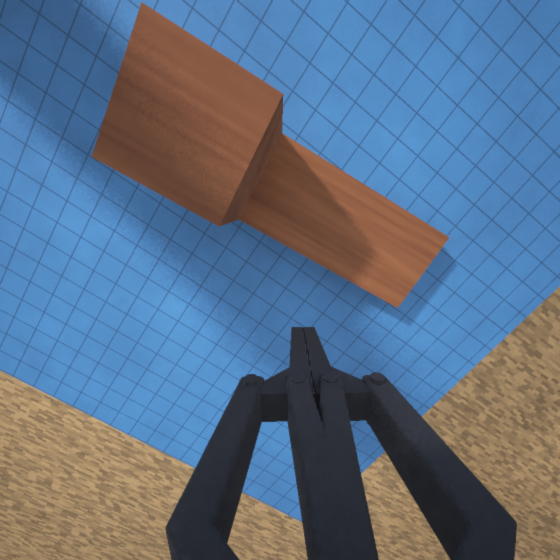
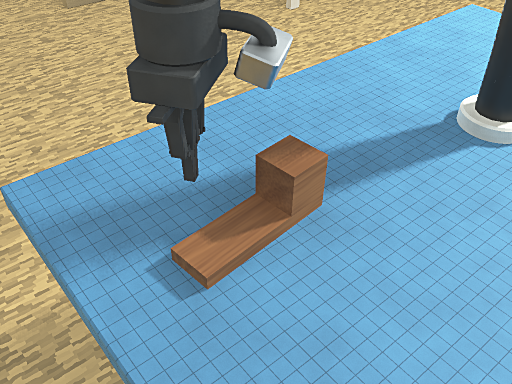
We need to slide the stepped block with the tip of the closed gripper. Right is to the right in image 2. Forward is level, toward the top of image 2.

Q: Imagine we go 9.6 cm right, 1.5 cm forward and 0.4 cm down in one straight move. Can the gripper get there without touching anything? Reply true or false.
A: false
